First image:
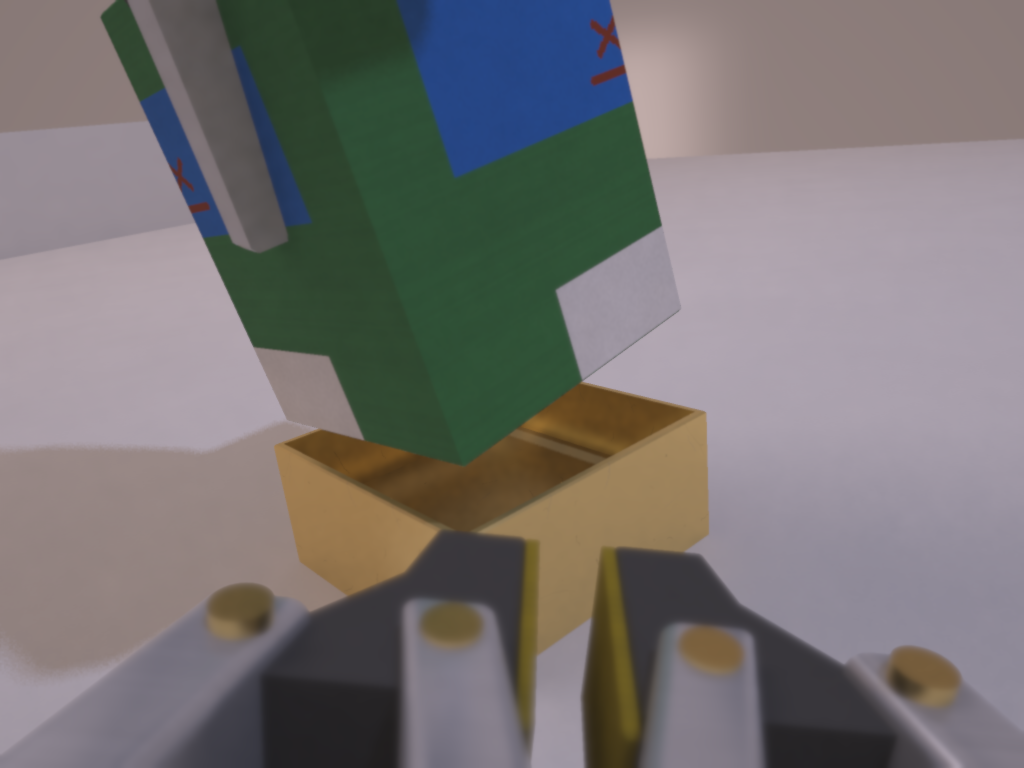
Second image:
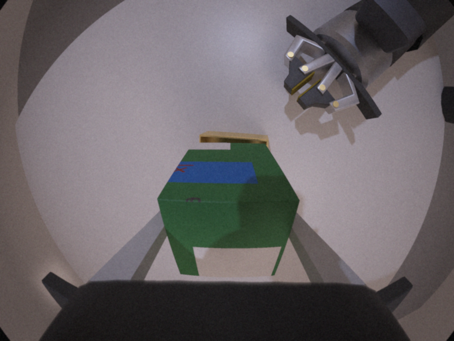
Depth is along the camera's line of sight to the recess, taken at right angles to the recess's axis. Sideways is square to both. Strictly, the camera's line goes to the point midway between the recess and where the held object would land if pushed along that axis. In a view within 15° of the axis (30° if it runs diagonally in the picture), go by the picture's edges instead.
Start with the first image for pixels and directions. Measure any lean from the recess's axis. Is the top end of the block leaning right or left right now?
Left
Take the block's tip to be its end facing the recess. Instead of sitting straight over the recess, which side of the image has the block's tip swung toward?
Right
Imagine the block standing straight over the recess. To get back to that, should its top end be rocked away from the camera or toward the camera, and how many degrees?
Away from the camera, 2 degrees.
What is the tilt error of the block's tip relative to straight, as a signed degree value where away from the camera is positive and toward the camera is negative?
+2°
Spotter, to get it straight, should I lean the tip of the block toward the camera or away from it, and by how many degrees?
Toward the camera, 2°
